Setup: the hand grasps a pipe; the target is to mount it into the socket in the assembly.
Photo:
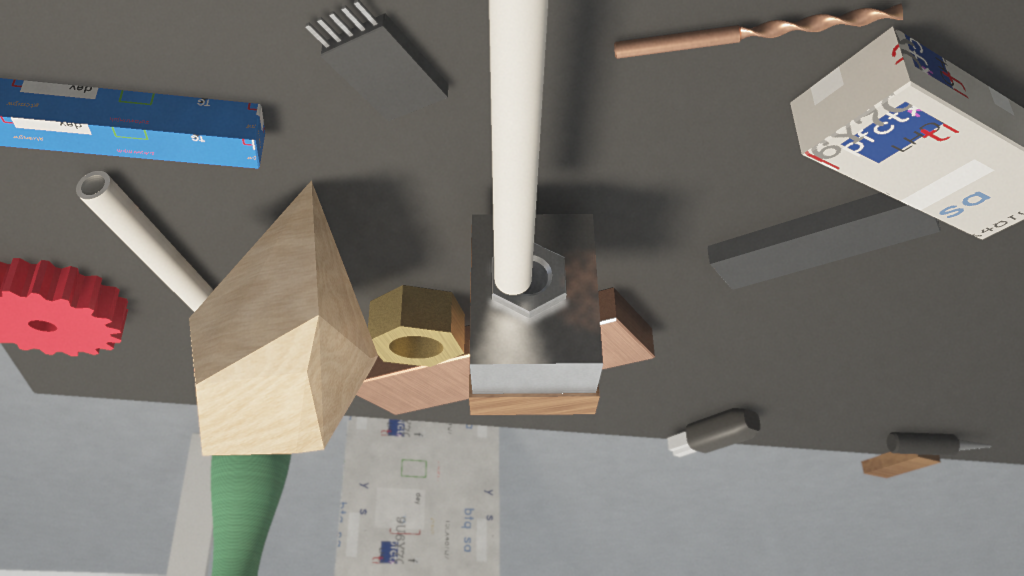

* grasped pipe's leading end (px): (513, 278)
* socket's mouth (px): (528, 275)
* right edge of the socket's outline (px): (548, 275)
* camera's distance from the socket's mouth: 23.3 cm
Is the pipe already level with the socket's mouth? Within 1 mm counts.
no
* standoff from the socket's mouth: 4 mm
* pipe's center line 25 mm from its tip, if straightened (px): (513, 228)
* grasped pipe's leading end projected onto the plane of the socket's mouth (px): (513, 285)
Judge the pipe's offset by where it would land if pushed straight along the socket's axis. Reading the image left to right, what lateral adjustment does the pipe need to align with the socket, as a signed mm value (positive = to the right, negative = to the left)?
+4 mm
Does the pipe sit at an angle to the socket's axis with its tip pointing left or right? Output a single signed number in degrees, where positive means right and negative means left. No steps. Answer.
0
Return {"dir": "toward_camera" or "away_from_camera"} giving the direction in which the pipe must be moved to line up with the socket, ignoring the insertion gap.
{"dir": "away_from_camera"}
